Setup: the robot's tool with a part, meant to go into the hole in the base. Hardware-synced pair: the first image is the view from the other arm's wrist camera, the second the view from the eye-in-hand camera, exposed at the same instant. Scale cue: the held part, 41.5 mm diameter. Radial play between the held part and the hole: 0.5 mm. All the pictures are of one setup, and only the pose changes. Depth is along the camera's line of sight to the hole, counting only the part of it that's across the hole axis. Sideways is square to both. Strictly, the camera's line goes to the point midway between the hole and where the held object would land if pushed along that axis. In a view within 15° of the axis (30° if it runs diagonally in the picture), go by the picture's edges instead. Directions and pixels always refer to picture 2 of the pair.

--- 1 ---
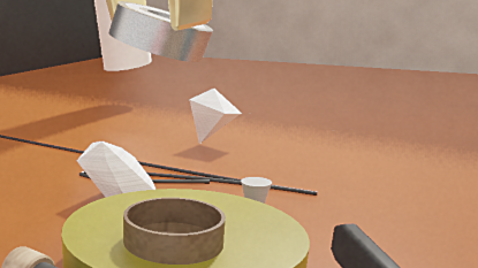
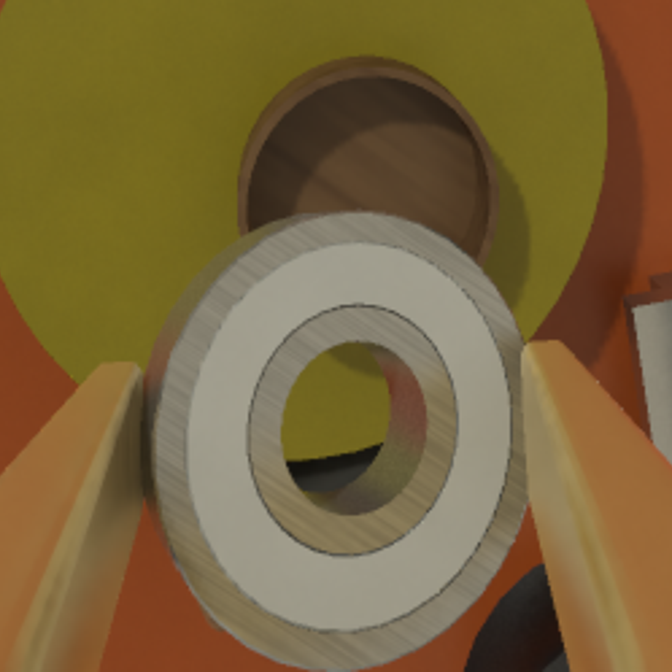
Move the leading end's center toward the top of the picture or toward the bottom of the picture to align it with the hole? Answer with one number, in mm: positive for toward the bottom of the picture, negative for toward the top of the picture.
-3.8

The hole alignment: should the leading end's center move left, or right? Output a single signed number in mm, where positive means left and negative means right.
-12.5

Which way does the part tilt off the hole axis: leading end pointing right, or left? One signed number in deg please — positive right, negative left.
-11

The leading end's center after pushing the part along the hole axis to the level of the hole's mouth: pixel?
[297, 228]

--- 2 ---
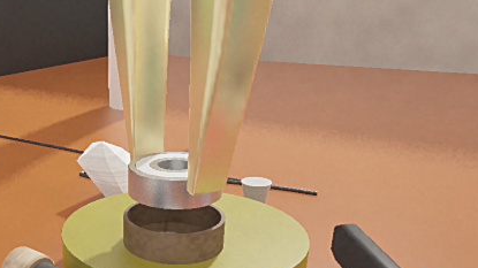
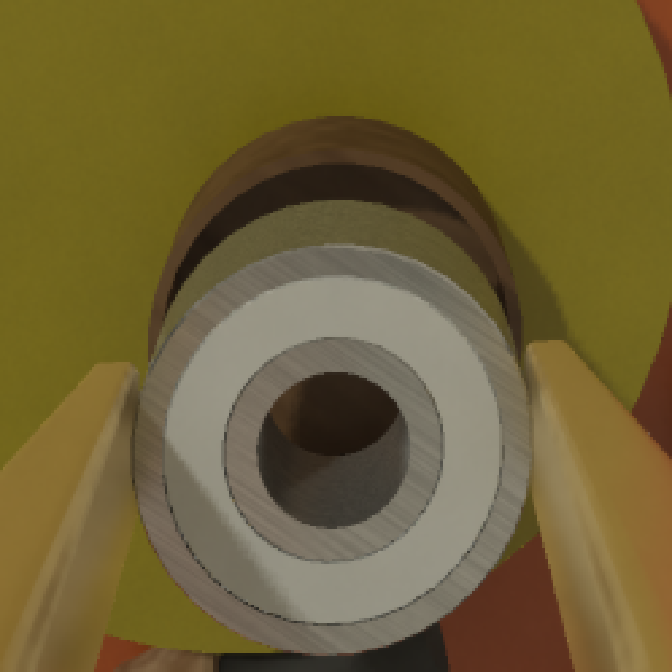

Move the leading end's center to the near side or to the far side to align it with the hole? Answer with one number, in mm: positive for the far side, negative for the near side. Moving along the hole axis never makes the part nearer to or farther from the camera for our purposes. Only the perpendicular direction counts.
0.0

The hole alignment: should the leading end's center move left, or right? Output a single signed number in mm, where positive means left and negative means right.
0.0

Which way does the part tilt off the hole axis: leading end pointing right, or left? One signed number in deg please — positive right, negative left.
0

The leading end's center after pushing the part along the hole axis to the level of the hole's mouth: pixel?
[336, 338]

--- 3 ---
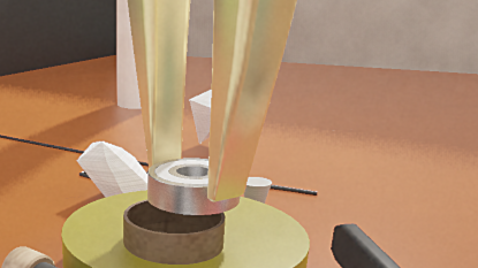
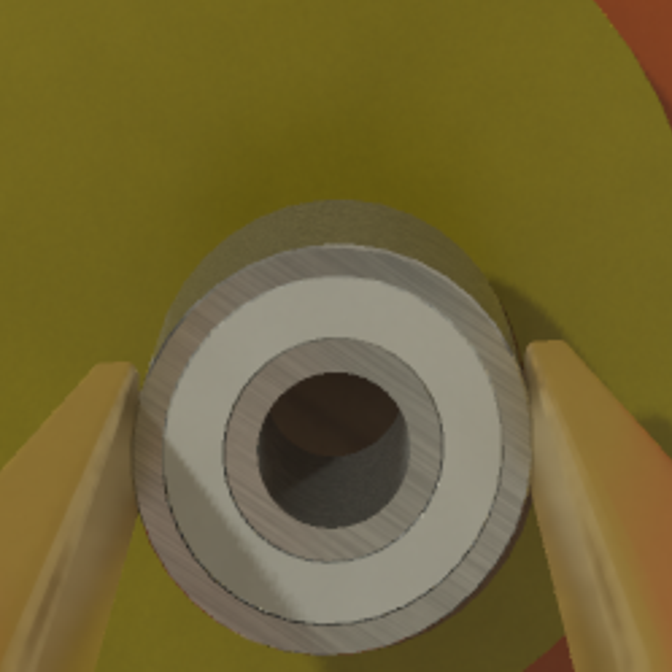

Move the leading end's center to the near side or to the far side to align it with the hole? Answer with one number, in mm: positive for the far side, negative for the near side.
10.8

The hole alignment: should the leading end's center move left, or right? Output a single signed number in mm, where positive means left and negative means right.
-1.4

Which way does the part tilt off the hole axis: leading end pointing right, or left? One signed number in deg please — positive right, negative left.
0

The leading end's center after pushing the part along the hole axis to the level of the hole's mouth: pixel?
[336, 359]

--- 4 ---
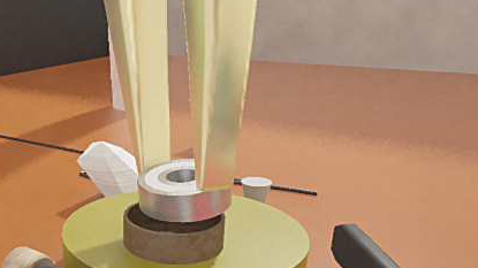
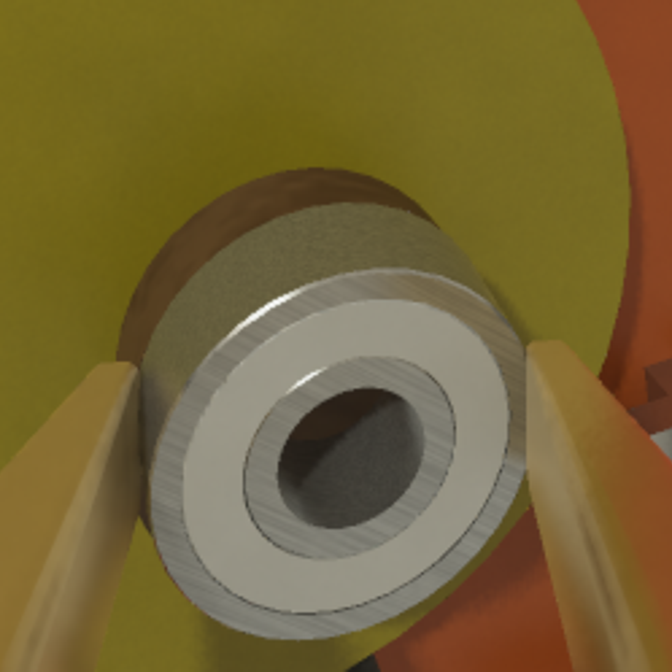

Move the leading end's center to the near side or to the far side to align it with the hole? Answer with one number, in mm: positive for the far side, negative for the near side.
6.7

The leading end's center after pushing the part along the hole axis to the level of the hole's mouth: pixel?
[312, 353]

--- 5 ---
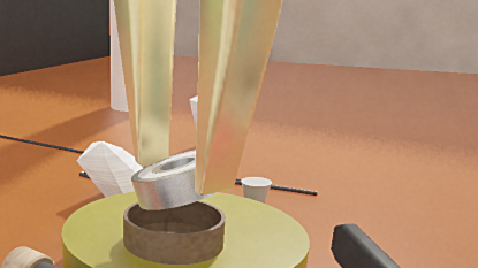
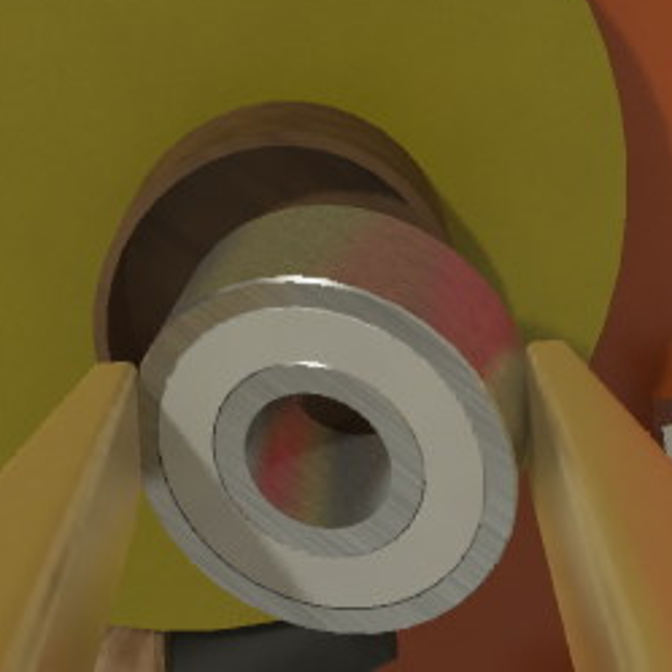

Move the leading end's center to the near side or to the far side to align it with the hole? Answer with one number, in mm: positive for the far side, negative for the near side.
0.6

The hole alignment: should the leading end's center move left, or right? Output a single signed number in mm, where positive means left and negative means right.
8.6

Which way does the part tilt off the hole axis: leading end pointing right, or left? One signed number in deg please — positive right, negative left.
13

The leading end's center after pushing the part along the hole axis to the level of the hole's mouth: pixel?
[348, 316]
